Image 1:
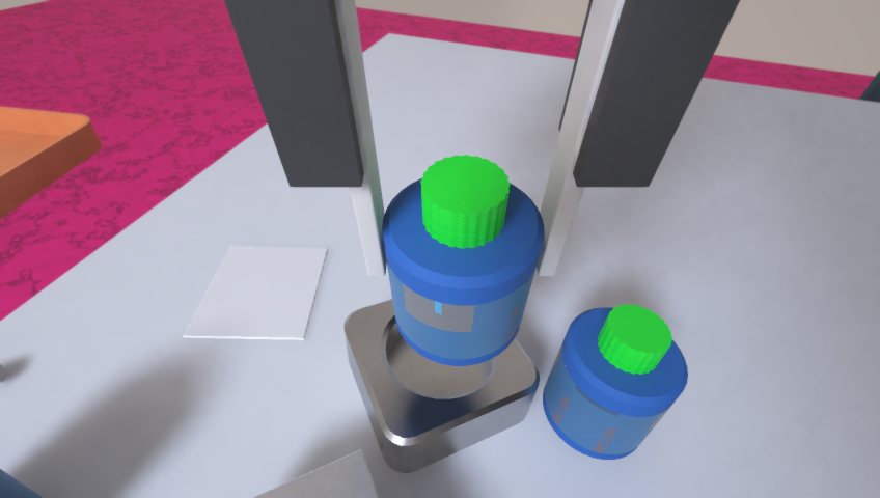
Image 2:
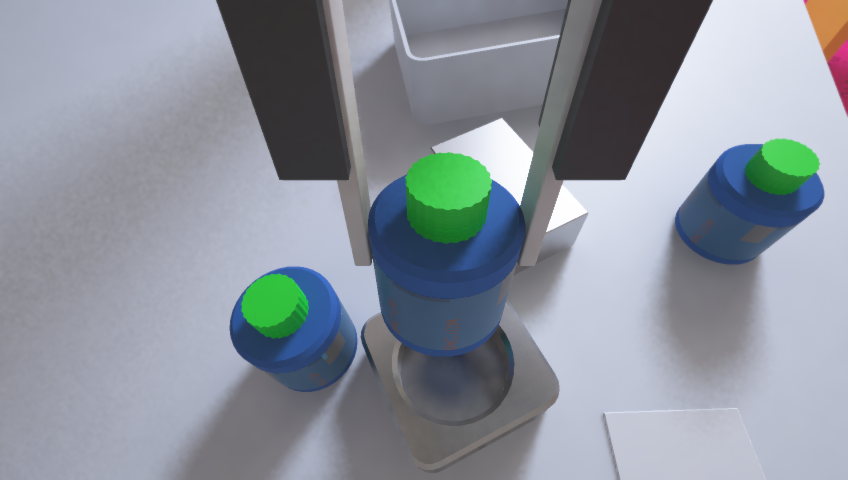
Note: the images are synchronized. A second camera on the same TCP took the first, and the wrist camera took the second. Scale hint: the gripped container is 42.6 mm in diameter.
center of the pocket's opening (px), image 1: (441, 343)
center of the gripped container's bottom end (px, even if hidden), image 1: (457, 310)
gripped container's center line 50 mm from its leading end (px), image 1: (464, 203)
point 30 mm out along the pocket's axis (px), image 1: (446, 293)
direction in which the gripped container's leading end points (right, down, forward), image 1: [0.00, 0.65, 0.76]
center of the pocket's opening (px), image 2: (452, 359)
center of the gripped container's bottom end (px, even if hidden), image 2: (441, 302)
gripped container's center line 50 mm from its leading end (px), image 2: (447, 199)
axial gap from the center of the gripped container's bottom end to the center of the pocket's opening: 33.8 mm
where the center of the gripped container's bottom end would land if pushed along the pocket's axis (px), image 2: (443, 333)
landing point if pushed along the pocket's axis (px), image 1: (450, 366)
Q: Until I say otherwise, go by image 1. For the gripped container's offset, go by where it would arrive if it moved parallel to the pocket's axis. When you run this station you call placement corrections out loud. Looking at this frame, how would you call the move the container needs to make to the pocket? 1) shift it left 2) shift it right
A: 1
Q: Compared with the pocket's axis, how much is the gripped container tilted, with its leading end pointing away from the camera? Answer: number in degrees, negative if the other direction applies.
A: +8.9
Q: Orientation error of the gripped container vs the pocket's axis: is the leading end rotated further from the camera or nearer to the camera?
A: further
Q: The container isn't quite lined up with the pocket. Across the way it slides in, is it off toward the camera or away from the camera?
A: toward
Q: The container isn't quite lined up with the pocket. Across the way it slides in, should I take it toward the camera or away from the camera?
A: away
